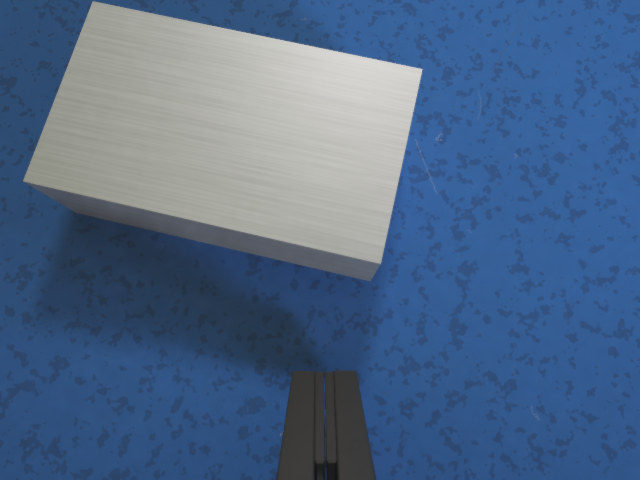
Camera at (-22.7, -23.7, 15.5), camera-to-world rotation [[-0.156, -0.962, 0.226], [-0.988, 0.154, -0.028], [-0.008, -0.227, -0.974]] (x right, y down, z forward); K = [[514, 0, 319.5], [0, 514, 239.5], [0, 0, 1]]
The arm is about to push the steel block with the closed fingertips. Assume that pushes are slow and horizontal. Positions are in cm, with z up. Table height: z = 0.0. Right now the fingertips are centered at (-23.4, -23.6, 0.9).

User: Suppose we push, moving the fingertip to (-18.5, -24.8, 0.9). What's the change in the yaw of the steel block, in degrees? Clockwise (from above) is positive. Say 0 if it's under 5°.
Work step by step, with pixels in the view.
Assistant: The push goes from (324, 386) to (339, 209).
In the view, it goes mostly up.
The center of mass is at (236, 146). Projected to the push's height, it's at (239, 153).
The push's line passes right of the center of mass.
Pushing up, right of the center of mass, turns it counterclockwise.
Answer: -18

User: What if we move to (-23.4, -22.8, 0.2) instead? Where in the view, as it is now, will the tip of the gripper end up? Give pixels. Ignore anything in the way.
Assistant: (298, 389)
